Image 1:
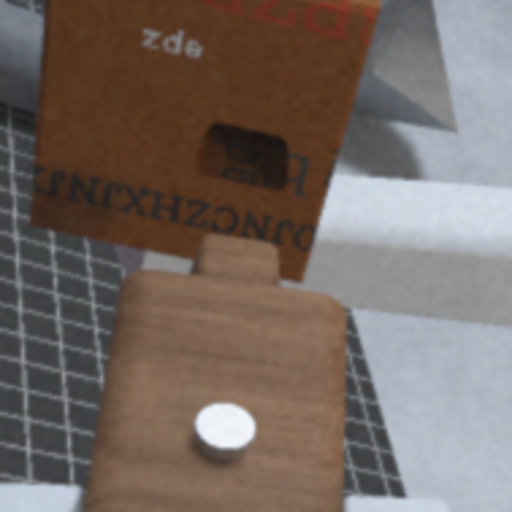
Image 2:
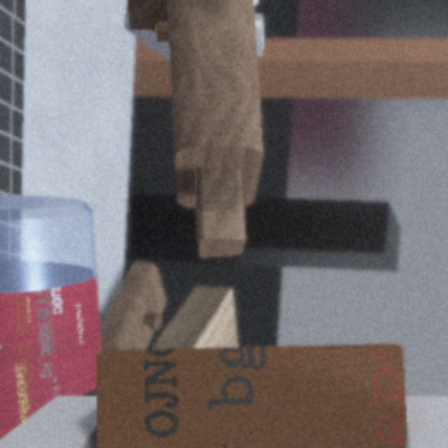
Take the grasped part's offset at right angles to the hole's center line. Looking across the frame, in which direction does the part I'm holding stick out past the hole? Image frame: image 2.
To the left.
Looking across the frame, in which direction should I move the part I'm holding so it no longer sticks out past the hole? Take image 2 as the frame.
To the right.
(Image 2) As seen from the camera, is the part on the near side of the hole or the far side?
near
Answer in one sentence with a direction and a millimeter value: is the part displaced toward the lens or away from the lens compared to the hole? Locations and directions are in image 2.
It is displaced 1.0 mm toward the lens.
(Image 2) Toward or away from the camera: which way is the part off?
Toward the camera
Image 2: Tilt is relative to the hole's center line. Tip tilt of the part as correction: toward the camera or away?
As correction, the tip should be tilted 1.7° toward the camera.
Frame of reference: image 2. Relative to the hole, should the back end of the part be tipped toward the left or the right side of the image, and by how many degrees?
Toward the right side, 1.5 degrees
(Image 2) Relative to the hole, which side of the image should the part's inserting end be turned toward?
Left
